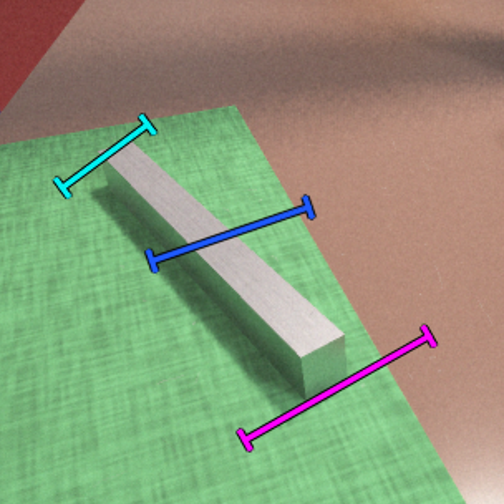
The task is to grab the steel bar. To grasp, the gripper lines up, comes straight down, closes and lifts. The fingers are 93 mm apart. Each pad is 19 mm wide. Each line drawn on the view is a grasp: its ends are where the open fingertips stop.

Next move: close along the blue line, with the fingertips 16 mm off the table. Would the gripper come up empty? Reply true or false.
false
